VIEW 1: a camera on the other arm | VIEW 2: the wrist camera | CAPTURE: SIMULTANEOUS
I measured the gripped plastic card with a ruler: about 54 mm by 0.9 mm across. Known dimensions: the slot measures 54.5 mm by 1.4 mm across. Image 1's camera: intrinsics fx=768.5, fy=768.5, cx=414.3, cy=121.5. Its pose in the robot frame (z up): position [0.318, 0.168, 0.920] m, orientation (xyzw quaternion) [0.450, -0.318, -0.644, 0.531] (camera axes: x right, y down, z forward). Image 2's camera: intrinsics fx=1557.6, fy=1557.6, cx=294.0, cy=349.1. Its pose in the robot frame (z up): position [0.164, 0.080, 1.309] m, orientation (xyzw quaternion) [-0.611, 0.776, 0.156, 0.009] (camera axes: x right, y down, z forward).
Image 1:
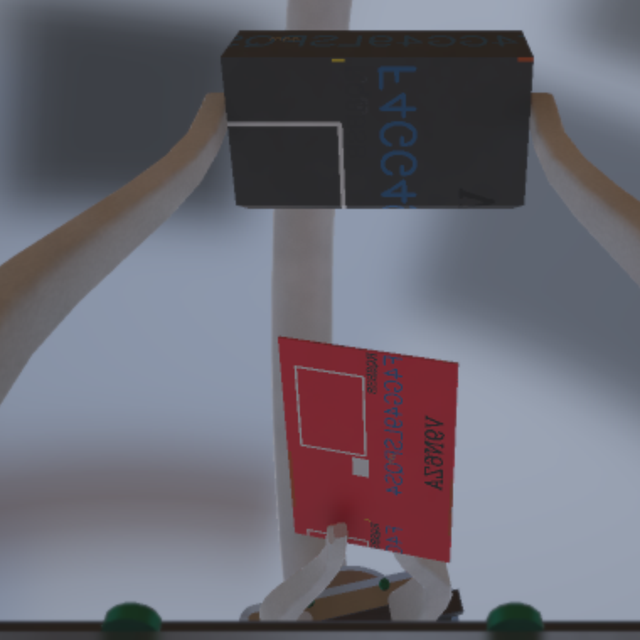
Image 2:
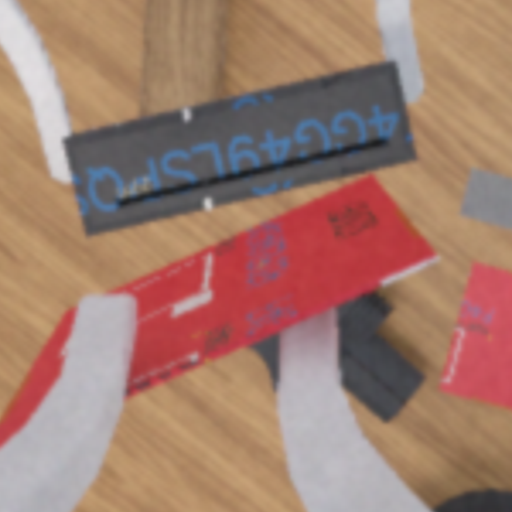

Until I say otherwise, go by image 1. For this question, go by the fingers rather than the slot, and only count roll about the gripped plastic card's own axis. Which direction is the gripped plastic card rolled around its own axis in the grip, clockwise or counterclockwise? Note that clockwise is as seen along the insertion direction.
counterclockwise

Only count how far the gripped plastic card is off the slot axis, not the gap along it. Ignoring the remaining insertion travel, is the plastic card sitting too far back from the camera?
Yes.

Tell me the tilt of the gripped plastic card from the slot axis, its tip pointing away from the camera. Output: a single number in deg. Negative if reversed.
-2

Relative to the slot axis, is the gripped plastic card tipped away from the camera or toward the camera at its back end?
away

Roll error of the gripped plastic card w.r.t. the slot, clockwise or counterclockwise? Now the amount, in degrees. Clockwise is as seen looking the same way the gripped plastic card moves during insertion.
counterclockwise, 11°
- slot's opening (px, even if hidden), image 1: [387, 183]
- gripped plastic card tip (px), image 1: [366, 349]
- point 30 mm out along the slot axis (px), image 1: [389, 282]
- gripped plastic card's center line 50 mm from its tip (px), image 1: [369, 471]
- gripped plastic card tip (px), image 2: [219, 244]
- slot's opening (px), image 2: [252, 172]
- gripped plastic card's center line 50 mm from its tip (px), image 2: [212, 300]
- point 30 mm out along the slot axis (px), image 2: [252, 182]
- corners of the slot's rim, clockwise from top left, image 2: [120, 198], [382, 138], [383, 145], [122, 206]
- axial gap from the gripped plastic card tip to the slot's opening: 58 mm
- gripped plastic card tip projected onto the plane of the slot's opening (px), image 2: [224, 213]
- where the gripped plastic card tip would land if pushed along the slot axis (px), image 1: [360, 171]

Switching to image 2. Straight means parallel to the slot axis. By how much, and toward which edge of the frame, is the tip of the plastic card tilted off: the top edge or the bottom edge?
2° toward the top edge

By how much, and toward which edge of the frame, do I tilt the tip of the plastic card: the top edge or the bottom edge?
2° toward the bottom edge

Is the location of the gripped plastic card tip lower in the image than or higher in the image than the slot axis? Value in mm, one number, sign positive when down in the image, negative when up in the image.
8

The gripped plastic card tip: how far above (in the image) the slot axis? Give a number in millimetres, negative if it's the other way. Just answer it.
-8

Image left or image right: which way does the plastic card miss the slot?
Image left

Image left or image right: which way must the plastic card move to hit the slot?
Image right
